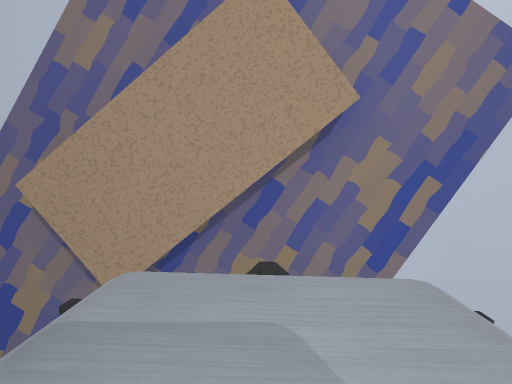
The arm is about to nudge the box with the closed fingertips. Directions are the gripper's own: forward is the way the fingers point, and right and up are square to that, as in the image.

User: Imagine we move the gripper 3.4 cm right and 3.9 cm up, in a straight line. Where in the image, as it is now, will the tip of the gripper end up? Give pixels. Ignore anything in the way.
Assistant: (334, 200)

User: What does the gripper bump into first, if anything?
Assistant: Nothing

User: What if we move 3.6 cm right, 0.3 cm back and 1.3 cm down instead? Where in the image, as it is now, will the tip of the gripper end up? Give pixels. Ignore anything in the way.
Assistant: (334, 299)

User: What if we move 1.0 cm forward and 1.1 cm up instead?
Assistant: (267, 244)

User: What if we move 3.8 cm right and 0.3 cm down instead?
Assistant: (337, 277)
